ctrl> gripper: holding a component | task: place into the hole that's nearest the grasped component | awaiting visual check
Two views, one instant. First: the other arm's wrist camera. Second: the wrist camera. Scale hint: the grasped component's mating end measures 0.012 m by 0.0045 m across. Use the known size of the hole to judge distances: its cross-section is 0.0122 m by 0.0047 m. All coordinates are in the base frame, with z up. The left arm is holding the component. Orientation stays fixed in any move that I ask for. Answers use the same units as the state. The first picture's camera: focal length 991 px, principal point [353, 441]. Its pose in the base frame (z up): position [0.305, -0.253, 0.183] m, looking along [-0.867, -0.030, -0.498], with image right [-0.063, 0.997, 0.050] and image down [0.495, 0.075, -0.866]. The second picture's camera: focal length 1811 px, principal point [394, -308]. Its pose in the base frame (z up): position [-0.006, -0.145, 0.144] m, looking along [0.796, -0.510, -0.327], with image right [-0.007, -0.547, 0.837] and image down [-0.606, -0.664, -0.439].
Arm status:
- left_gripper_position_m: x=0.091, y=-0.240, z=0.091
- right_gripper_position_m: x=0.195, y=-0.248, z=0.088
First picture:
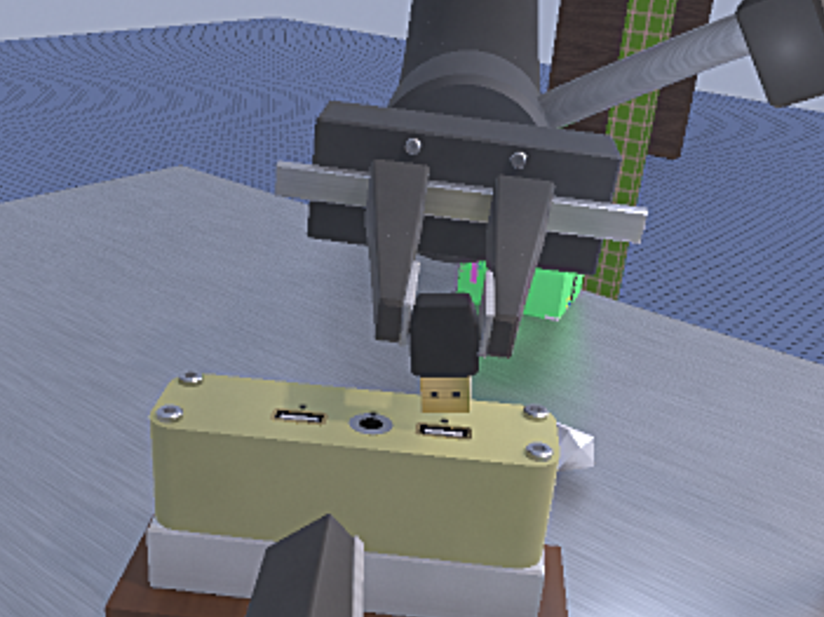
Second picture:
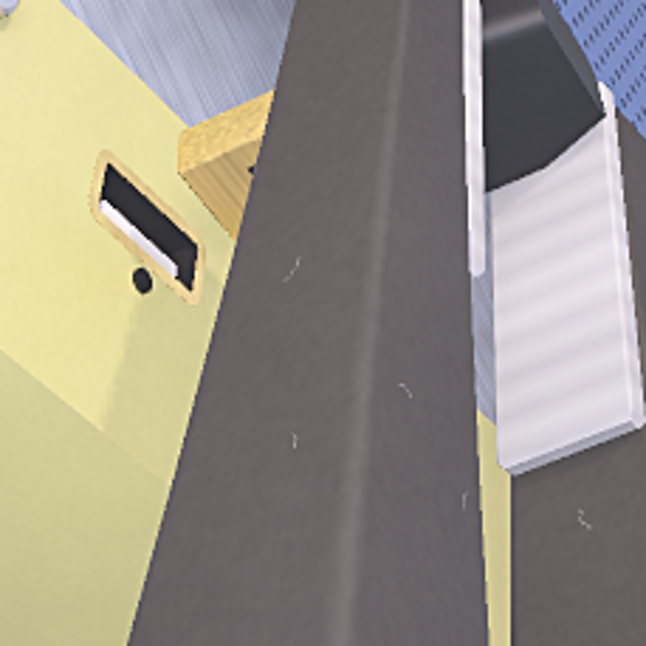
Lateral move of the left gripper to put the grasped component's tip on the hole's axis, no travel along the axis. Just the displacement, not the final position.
x=0.000, y=0.000, z=0.000
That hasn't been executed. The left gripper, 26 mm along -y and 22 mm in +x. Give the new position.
x=0.113, y=-0.266, z=0.091
